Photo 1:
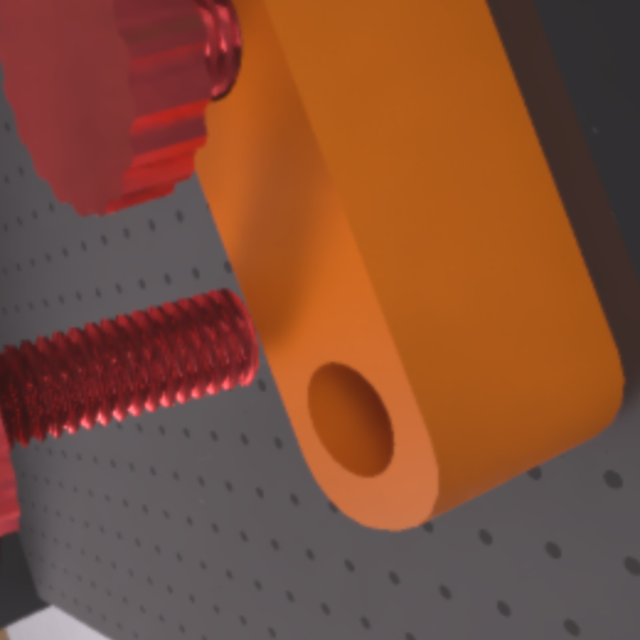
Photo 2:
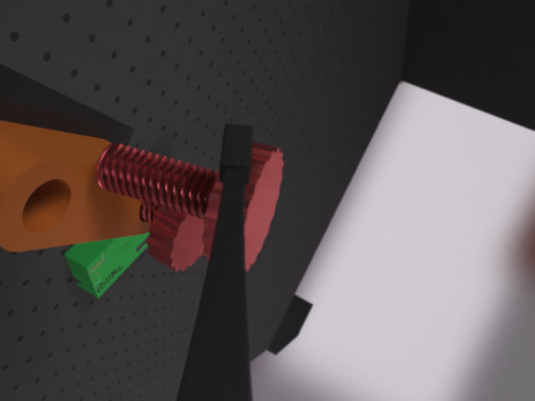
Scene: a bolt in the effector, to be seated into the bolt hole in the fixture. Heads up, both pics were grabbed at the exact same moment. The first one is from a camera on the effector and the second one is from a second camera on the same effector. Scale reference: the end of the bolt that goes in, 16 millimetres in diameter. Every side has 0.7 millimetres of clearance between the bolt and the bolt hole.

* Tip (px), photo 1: (236, 335)
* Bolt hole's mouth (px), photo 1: (348, 420)
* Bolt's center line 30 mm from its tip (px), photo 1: (53, 385)
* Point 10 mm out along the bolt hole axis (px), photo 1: (292, 445)
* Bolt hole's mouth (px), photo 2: (47, 206)
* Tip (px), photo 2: (109, 165)
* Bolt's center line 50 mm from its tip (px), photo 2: (255, 208)
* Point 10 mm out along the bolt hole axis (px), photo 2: (73, 221)
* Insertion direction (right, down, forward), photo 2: [-0.86, -0.43, 0.27]
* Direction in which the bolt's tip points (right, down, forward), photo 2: [-0.94, -0.27, 0.20]
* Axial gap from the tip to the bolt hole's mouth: 2.8 mm
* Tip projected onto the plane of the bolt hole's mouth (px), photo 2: (102, 162)
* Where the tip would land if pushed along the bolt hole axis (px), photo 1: (251, 330)

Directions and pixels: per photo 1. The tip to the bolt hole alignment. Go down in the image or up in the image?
Down

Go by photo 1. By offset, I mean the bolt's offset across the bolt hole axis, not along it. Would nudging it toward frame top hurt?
Yes

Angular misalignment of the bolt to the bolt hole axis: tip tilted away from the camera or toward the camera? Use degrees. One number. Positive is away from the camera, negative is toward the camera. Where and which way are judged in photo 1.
-9

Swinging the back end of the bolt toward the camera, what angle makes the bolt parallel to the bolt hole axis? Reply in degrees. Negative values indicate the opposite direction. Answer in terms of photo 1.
+9

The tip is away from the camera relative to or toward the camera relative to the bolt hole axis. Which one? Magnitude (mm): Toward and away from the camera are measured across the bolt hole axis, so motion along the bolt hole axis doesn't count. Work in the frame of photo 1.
Away, 13.8 mm

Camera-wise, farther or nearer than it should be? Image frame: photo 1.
Farther

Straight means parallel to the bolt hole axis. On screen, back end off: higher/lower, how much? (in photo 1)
Higher, 6°

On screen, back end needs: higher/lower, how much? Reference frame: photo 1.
Lower, 6°
